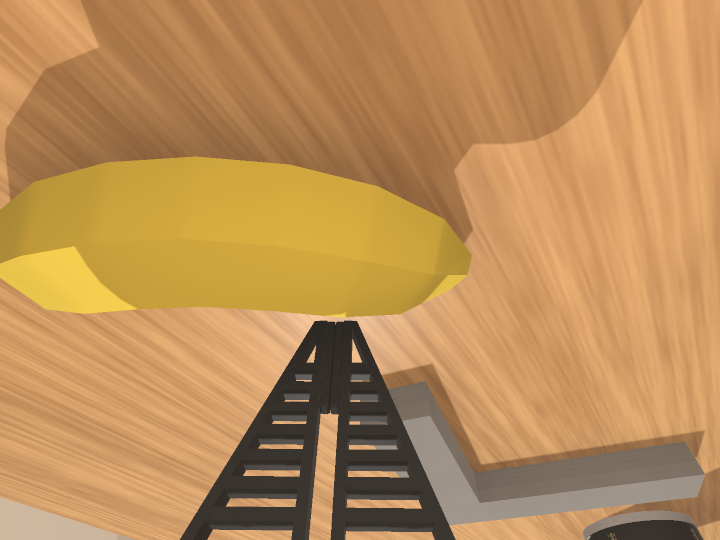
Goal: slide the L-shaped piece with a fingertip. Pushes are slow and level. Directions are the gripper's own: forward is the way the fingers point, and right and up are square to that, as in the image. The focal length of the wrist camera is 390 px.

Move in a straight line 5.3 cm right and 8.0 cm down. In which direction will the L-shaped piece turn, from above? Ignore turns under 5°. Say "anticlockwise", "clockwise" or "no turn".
no turn

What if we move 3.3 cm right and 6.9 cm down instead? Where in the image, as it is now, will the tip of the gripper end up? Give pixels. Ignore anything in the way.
(421, 434)

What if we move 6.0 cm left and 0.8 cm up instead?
(133, 306)

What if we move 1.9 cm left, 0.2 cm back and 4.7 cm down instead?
(294, 409)
